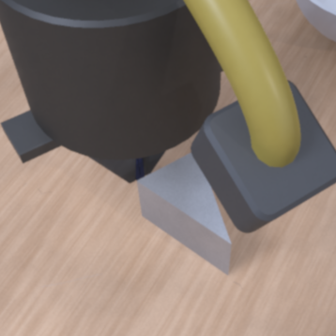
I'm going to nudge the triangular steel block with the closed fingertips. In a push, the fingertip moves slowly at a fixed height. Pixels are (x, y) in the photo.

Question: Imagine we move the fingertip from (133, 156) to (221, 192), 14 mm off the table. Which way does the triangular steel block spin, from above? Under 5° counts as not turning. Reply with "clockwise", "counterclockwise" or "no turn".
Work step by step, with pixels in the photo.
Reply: In the photo, it goes mostly right.
The center of mass is at (188, 207).
The push's line passes above the center of mass.
Pushing right, above the center of mass, turns it clockwise.
Answer: clockwise
